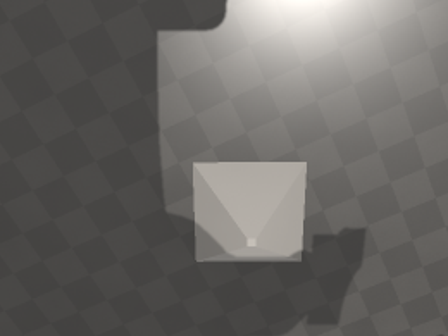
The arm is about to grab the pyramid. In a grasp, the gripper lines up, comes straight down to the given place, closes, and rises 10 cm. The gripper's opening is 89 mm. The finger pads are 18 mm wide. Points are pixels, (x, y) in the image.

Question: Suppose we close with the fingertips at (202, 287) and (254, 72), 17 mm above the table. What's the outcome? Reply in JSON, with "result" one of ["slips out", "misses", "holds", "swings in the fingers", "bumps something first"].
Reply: {"result": "slips out"}
